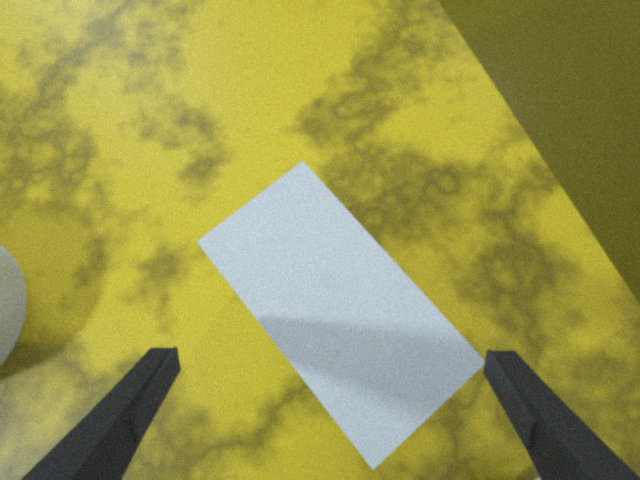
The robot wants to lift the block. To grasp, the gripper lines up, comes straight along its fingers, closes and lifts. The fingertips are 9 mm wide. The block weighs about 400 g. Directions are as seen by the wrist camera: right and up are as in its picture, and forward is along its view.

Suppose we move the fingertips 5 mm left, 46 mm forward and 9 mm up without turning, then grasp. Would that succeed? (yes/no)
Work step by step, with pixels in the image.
Open fingertips: (206, 303) and (425, 304)
Their height above the table: 62 mm
Way in: a finger hits the block at (445, 353).
Answer: no

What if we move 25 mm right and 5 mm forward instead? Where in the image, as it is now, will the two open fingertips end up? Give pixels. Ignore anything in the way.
(262, 353) and (556, 355)

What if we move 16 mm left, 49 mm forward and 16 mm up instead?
(183, 286) and (397, 287)
